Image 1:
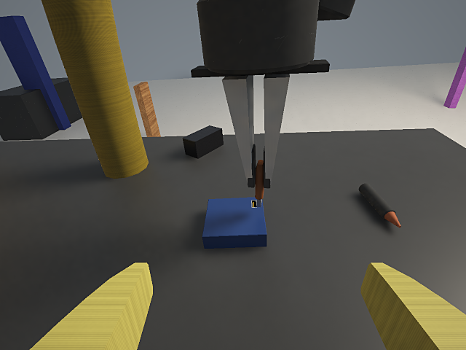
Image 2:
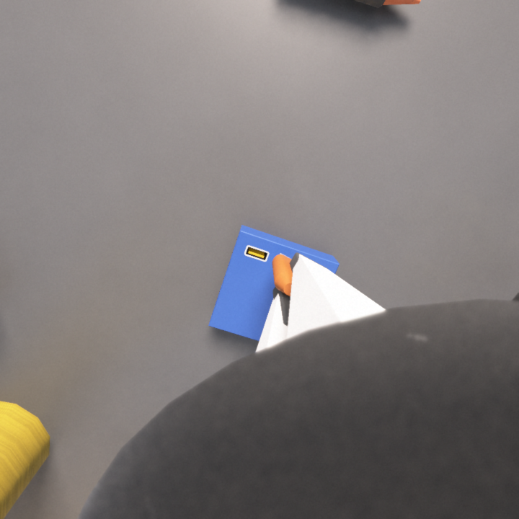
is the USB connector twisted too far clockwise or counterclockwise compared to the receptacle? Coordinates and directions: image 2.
clockwise
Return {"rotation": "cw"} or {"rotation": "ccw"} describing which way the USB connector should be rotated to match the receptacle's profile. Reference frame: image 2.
{"rotation": "ccw"}
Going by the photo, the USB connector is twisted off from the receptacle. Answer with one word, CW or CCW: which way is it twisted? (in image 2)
CW
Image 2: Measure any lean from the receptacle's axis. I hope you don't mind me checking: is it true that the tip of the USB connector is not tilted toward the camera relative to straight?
Yes
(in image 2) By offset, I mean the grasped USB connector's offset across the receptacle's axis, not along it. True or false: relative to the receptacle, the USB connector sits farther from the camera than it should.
True
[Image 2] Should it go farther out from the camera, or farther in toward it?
Farther in toward the camera, 3.2 mm.
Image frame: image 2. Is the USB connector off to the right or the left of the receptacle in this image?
The right
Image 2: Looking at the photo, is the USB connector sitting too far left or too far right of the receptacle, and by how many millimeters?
Too far right, 16.9 mm
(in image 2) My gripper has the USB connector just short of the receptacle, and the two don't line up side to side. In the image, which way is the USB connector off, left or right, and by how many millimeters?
Right, 16.9 mm
